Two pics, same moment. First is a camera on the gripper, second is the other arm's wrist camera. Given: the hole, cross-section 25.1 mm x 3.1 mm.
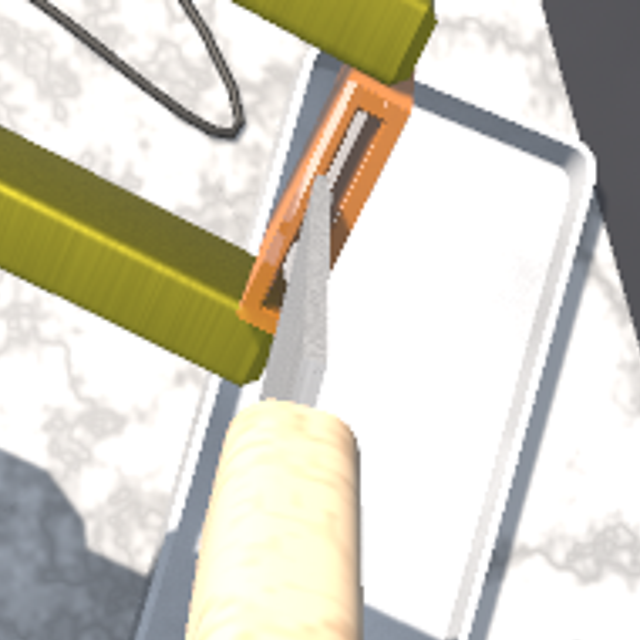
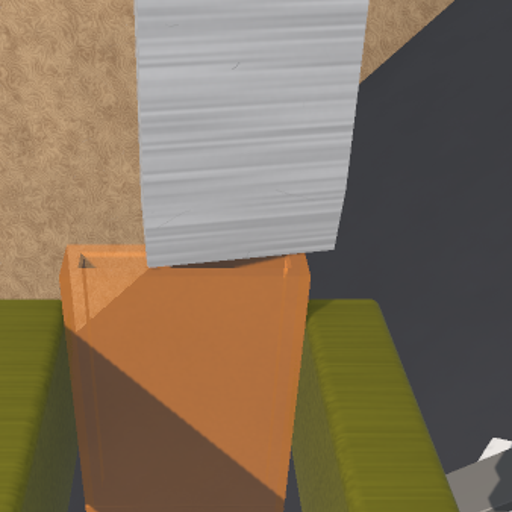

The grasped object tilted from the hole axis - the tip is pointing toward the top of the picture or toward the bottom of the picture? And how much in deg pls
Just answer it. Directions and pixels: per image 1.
up, 1°

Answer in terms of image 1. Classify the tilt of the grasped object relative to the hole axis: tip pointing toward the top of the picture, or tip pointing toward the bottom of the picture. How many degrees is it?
up, 1°

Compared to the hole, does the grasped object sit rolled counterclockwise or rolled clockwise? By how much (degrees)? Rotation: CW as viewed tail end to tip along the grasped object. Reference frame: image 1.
counterclockwise, 12°

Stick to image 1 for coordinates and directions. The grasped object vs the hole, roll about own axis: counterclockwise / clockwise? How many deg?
counterclockwise, 12°

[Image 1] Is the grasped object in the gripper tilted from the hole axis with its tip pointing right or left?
left

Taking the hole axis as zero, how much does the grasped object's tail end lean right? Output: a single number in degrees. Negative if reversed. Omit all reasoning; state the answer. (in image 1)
+3

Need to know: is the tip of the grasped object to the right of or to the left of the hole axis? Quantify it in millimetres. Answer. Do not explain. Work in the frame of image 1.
left, 2.8 mm

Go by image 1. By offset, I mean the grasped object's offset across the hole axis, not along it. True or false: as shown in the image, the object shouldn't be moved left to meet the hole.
True

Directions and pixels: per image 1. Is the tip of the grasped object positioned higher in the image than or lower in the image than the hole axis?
lower

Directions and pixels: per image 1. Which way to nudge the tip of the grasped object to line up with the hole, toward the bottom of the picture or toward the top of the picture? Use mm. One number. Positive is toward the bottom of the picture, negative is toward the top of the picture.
-6.5

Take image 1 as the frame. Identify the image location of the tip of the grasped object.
[296, 274]

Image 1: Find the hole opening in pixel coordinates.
[320, 218]

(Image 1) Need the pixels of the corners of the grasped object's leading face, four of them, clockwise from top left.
[316, 174], [326, 176], [276, 368], [268, 366]

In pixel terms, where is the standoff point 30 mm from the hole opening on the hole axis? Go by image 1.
[302, 289]

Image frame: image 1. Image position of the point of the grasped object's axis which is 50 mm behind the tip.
[284, 429]

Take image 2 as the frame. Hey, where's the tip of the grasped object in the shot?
[241, 256]

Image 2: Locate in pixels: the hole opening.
[184, 260]

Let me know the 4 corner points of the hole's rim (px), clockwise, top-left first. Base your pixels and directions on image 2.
[83, 254], [285, 254], [288, 266], [81, 266]

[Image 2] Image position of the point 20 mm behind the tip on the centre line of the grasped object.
[249, 88]

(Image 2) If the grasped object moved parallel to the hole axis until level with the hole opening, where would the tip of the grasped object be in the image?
[241, 258]

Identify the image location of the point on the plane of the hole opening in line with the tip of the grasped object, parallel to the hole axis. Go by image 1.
[296, 273]

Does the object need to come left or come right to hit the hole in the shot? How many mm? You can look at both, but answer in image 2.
Left, 7.0 mm

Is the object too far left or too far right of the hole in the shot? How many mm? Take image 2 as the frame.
Right, 7.0 mm
